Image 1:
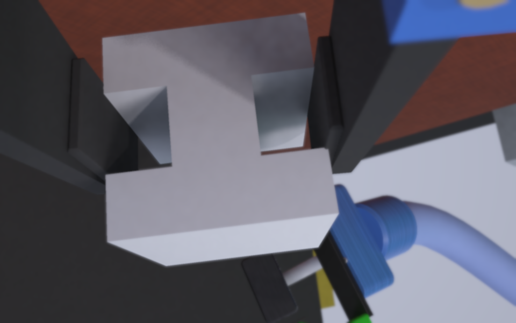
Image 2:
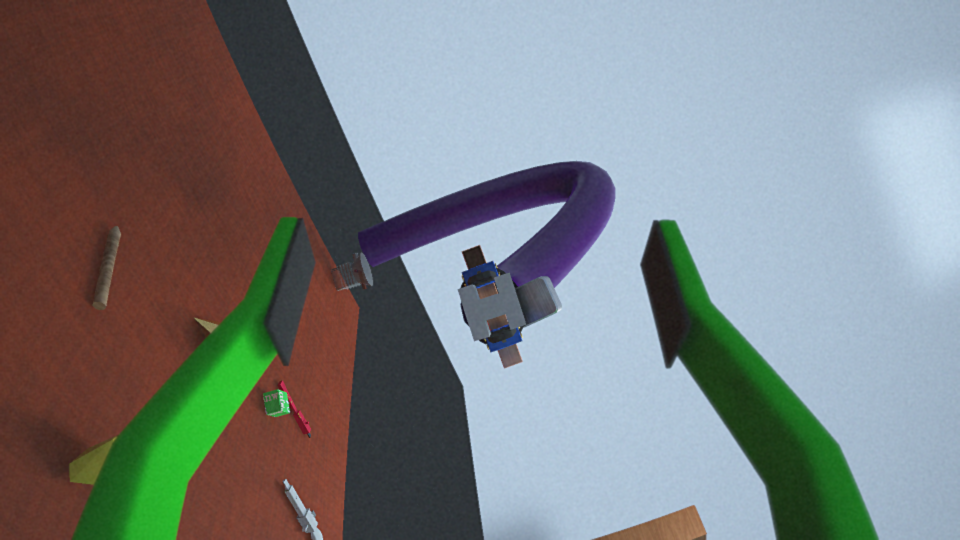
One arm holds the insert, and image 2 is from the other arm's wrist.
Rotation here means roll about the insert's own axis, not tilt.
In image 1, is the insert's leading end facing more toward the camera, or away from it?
away
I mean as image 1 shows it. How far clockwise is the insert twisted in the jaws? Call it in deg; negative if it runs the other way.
-2
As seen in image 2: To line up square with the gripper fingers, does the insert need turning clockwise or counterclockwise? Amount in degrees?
2° counterclockwise
